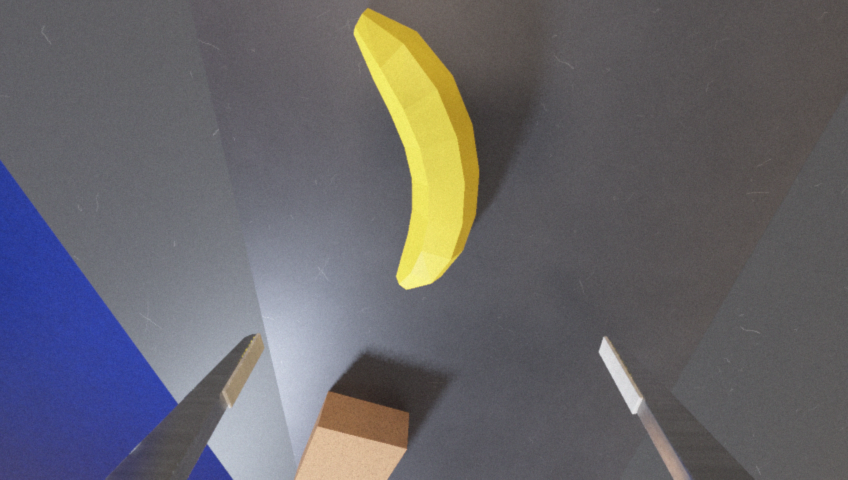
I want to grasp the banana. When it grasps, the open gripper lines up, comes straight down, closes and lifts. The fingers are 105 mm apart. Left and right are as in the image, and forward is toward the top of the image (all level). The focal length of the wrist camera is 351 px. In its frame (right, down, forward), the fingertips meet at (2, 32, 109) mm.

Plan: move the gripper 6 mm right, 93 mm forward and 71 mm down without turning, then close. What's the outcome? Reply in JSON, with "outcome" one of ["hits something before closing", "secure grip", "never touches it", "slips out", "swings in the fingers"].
{"outcome": "never touches it"}

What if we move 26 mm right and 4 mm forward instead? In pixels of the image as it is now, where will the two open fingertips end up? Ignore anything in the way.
(345, 332) and (692, 336)

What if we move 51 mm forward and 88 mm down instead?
(318, 118) and (547, 118)

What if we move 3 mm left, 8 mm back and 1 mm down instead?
(261, 356) and (584, 360)

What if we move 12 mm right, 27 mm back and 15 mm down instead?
(324, 362) and (597, 366)
